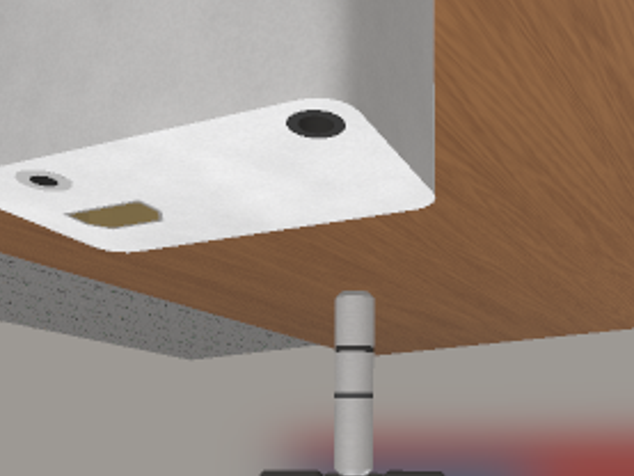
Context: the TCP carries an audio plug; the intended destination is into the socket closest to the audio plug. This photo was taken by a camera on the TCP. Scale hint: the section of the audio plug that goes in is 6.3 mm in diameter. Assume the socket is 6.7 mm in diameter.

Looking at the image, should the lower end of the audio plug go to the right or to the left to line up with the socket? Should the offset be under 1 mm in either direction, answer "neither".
left
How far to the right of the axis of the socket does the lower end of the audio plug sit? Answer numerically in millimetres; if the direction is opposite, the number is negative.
7
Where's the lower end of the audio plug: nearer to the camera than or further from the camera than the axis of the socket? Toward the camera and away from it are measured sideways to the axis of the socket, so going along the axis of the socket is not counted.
nearer
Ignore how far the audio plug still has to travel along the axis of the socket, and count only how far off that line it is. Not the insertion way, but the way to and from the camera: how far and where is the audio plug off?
10 mm too close to the camera
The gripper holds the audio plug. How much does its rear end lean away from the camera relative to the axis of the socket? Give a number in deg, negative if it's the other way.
7
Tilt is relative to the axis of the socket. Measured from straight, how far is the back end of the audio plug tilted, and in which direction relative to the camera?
7°, away from the camera
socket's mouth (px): (316, 124)
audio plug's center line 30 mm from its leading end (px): (353, 474)
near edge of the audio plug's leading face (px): (355, 290)
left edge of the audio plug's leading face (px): (341, 292)
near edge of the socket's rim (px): (315, 115)
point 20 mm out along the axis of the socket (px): (314, 228)
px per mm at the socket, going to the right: 5.4
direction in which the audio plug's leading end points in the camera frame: [0.01, -1.00, 0.03]
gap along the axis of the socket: 35 mm
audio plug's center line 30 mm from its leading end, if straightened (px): (354, 475)
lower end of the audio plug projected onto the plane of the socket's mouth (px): (356, 97)
